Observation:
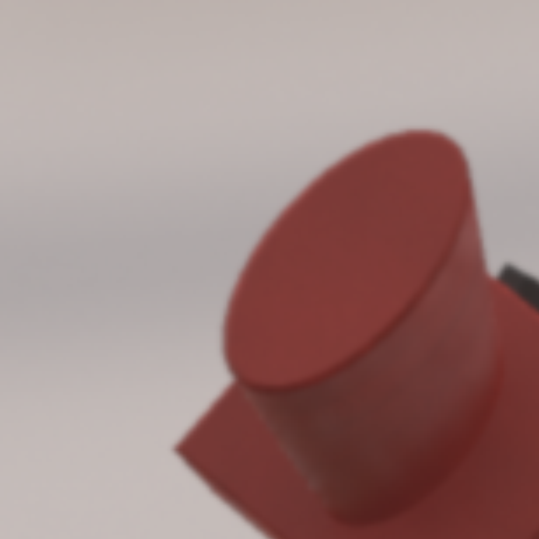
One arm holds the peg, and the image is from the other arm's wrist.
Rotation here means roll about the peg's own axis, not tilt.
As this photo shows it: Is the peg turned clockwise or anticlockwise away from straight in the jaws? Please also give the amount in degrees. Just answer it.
7° clockwise
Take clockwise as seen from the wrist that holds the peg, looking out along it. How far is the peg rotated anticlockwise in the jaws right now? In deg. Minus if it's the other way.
7
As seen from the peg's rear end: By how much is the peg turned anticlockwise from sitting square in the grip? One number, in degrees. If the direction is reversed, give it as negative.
7
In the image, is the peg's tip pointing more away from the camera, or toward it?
Toward
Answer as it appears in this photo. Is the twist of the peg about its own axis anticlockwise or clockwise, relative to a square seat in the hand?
Clockwise
